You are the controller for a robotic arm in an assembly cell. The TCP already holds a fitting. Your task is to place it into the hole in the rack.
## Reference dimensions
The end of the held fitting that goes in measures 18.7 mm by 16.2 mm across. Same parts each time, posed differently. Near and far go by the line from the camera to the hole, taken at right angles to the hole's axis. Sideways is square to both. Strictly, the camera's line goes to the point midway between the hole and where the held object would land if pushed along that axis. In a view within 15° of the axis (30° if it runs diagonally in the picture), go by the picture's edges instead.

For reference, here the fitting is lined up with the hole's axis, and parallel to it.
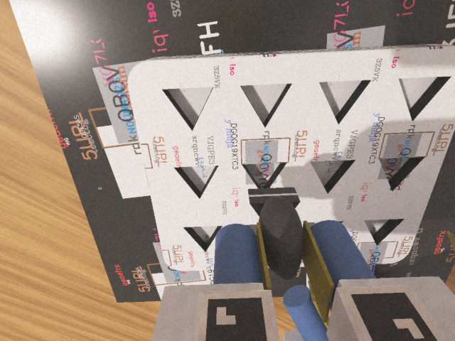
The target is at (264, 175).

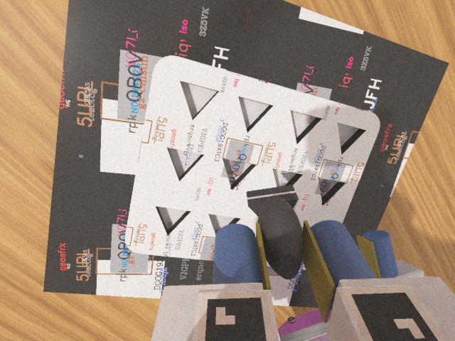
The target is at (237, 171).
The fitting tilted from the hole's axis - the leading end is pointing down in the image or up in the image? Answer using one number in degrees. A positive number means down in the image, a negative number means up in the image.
-10

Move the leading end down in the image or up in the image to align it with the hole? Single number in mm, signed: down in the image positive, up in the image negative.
4.6

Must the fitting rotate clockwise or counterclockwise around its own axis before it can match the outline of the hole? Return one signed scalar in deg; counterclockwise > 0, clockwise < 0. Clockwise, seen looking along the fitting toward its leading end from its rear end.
-25
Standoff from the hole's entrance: 51.4 mm

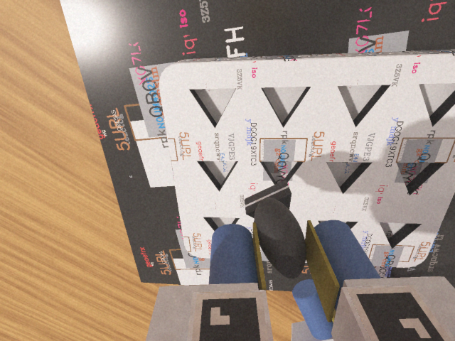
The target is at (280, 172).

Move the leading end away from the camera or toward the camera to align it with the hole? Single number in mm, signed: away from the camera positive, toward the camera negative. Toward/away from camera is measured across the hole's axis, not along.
3.6

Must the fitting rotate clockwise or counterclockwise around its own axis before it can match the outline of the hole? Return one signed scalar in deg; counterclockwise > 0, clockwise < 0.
-27
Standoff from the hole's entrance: 27.5 mm

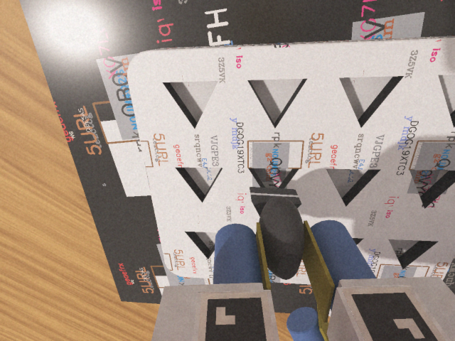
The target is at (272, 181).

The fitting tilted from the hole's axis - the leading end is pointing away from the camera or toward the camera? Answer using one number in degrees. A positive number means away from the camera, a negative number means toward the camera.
-1

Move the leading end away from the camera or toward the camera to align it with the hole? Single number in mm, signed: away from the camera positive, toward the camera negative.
-3.8

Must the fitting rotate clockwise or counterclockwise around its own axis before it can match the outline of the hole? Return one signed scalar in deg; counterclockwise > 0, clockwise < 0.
6
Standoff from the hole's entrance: 7.7 mm

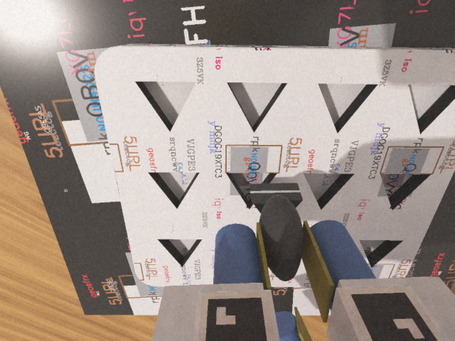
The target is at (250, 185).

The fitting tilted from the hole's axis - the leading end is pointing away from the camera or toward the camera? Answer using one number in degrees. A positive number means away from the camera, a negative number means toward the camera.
-6

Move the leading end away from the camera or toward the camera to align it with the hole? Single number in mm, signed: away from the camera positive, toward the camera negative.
-2.7

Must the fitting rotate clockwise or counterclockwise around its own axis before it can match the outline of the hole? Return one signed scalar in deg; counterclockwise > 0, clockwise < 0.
-3
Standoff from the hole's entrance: 5.0 mm

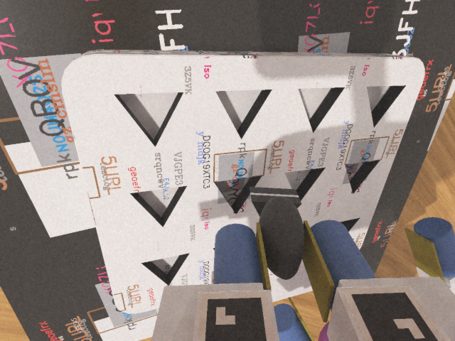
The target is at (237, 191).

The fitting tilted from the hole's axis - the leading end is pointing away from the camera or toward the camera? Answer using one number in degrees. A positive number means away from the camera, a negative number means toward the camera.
11

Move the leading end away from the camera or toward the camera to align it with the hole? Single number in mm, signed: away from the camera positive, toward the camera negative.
-6.7

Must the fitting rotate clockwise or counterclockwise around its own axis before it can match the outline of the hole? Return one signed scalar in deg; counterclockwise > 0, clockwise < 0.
2
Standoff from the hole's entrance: 7.9 mm

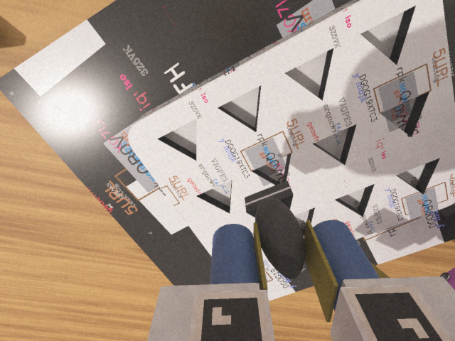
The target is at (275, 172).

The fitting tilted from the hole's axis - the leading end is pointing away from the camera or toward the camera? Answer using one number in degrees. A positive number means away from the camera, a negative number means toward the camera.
0

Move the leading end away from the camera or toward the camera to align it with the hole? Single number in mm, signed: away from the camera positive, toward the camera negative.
3.6

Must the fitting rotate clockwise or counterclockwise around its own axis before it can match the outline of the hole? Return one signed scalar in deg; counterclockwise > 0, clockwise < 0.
2
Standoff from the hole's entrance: 25.9 mm

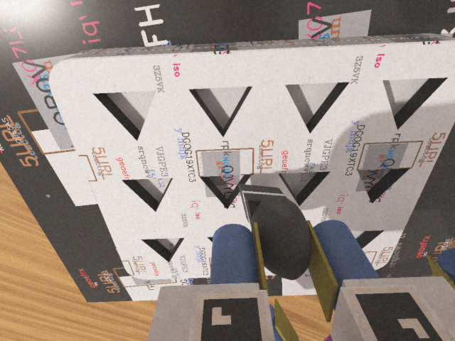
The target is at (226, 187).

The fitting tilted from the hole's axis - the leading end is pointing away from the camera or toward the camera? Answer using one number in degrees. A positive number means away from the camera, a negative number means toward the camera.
0

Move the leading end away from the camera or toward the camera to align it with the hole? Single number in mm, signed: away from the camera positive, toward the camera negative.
-1.4

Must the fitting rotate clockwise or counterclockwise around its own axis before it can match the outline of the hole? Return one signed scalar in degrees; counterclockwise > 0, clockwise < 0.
20
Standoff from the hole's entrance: 5.1 mm
